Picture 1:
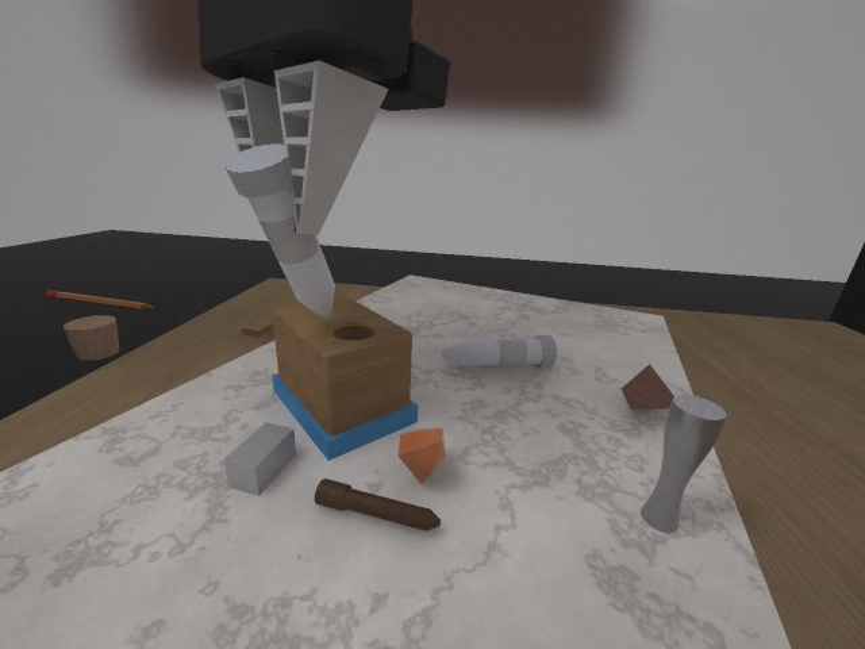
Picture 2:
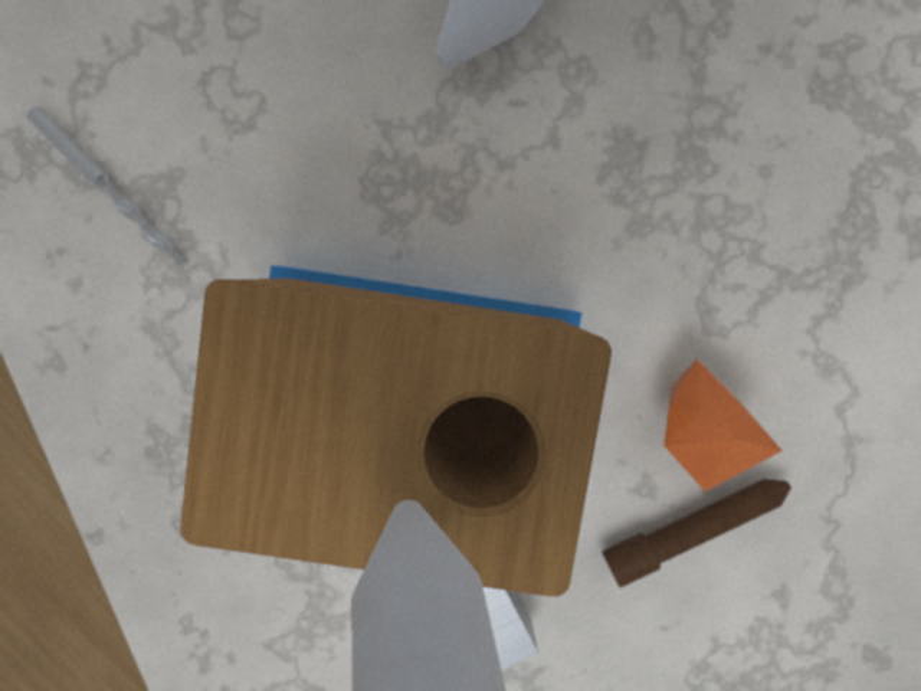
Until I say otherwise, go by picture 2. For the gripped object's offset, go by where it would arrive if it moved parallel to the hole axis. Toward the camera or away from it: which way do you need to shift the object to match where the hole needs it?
Toward
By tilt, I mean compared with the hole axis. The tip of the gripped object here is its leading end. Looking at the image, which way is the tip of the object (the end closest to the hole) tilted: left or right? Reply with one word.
left
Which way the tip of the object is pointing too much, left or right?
It points too much to the left.
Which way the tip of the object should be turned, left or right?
It should be turned to the right.
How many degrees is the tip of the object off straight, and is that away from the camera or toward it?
24°, toward the camera
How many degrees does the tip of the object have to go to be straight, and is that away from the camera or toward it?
24°, away from the camera
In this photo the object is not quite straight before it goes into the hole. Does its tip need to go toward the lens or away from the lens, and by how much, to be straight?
Away from the lens, 24°
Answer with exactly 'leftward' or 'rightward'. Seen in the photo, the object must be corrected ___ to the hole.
rightward
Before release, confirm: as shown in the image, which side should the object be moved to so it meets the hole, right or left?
Right
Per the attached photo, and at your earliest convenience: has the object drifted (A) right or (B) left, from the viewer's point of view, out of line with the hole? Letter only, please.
B
